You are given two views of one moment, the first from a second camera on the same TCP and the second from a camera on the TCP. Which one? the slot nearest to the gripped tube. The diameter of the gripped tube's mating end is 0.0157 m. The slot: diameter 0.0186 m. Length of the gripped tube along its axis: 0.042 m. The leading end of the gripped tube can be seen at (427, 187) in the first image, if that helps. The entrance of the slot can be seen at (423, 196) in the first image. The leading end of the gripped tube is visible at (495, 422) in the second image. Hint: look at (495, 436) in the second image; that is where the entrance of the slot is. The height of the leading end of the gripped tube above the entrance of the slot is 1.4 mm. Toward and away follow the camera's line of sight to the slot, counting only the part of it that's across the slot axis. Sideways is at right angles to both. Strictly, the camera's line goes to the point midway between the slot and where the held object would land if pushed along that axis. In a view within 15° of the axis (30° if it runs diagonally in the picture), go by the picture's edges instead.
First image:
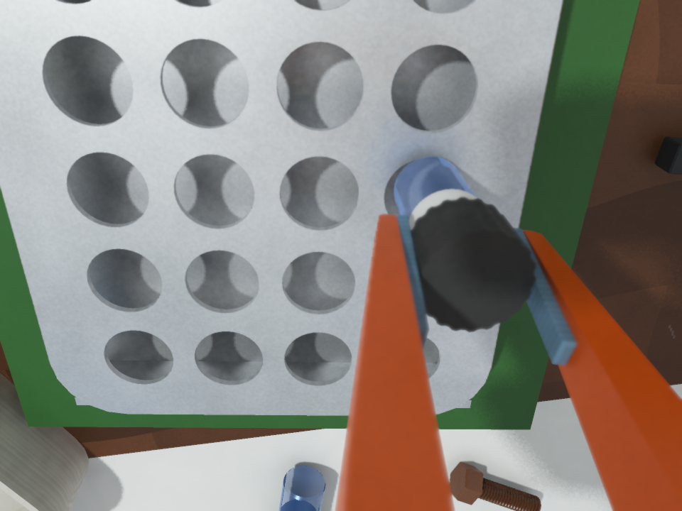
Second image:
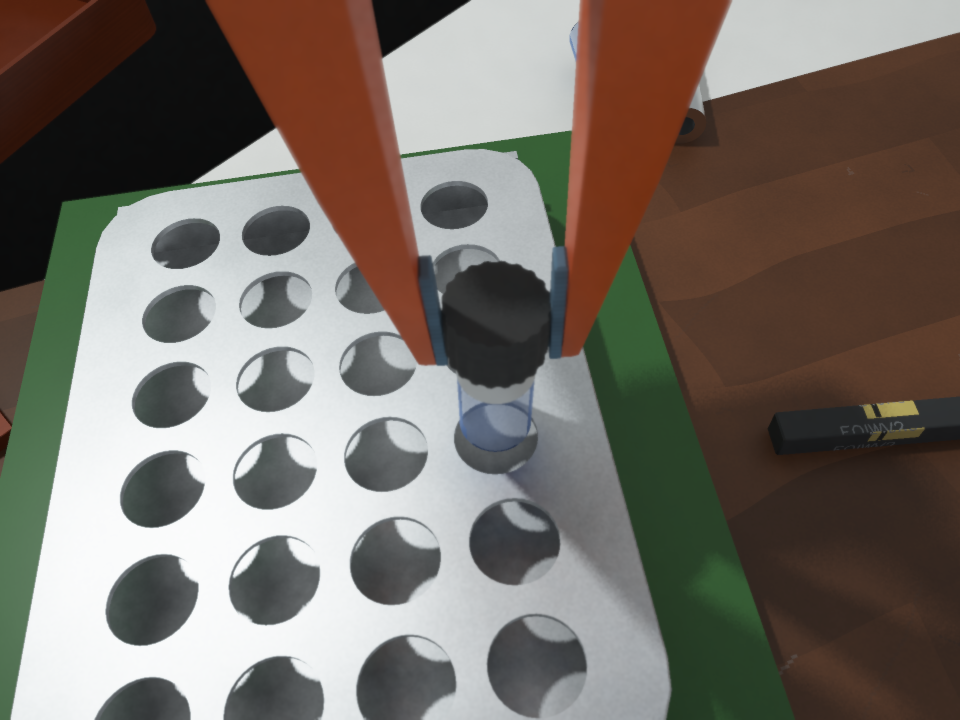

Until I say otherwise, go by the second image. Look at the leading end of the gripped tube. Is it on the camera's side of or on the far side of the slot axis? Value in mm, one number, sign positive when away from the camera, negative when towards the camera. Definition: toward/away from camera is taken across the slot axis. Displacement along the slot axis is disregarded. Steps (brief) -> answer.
The second image: tip at (495, 422), slot at (495, 436)
The first image: tip at (427, 187), slot at (423, 196)
Let g be the gap along the axis, d the offset away from the second image's camera, and s the offset to the right in the second image
s ≈ 0.1 mm
In the second image it looks 3.1 mm out along the axis: 0.49 g + 0.87 d = 3.1
In the first image it looks -1.6 mm out along the axis: 0.41 g - 0.79 d + 0.45 s = -1.6
Solving: g = 1.4 mm, d = 2.8 mm
Final answer: 2.8
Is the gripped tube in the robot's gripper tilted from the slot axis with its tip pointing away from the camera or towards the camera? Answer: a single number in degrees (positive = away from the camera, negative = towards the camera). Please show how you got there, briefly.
If it were straight, the gripped tube would be seen about 30° from end-on
It's seen about 30° from end-on
Its tail end leans 30 - 30 = 0°
Final answer: 0
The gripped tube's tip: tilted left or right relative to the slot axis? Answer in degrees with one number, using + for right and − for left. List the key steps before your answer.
Tip at (495, 422)
30 mm back along its center line: (496, 342)
If it were straight, that would be at (489, 342)
The difference has a component of 7.0 px right
At about 5.28 px/mm, that's 7.0 / 5.28 = 1.3 mm
Its tail end leans asin(1.3 / 30) = 2° that way, so its tip points left
Final answer: -2
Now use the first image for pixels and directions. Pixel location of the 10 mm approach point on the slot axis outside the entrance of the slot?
(430, 214)
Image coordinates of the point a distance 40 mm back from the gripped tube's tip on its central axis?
(473, 277)
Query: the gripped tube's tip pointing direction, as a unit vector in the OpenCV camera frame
[-0.06, -0.48, 0.88]
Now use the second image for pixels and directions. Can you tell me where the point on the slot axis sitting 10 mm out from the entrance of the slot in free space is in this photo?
(494, 413)
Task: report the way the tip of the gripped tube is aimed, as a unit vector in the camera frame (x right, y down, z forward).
[0.01, 0.57, 0.82]
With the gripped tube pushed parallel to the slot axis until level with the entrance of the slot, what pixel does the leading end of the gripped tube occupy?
(495, 425)
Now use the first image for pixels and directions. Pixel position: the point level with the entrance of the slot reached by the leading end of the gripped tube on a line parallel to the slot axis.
(426, 185)
